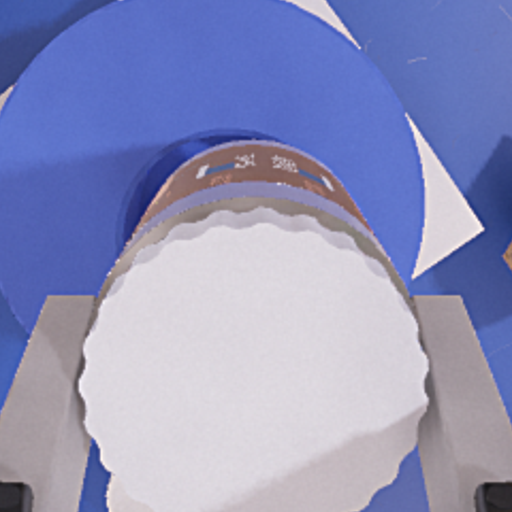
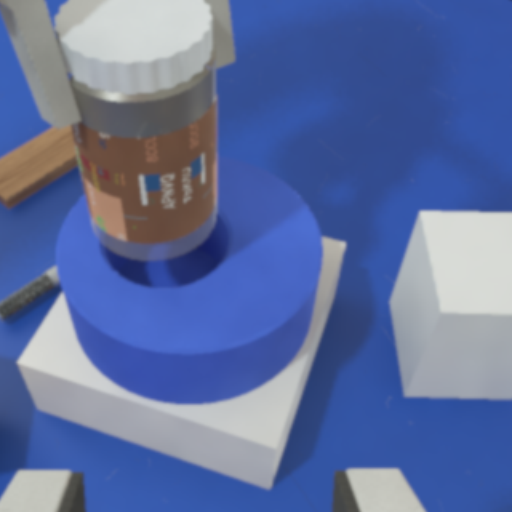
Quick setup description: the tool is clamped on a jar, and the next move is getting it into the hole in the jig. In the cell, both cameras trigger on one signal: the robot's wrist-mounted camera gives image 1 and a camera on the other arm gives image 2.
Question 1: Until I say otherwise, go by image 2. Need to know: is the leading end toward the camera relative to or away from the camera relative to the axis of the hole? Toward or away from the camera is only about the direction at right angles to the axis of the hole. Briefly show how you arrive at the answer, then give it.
Image 2: leading end at [154, 216], hole at [166, 236]
Image 1: leading end at [253, 246], hole at [228, 241]
Let g be the gap along the axis, d the offset away from image 2's camera, and s the offset to the right in image 2
s ≈ -4.7 mm
In image 2 it looks 9.7 mm out along the axis: 0.68 g + 0.73 d + 0.01 s = 9.7
In image 1 it looks 0.6 mm out along the axis: 0.23 g + 0.92 d - 0.33 s = 0.6
Solving: g = 21.1 mm, d = -6.3 mm
Answer: Toward
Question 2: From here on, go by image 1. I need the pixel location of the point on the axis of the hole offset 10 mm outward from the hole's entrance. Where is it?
[228, 250]
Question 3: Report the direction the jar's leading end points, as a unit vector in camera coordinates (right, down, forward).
[0.00, -0.35, 0.94]
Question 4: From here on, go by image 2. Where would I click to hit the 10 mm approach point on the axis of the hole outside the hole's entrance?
[164, 222]
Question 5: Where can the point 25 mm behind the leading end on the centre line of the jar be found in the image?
[150, 176]
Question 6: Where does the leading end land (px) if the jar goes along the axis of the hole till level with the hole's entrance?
[157, 246]
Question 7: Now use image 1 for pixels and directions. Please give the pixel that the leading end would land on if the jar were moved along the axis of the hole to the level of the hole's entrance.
[253, 229]
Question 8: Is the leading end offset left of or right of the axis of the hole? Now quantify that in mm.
7.0 mm right
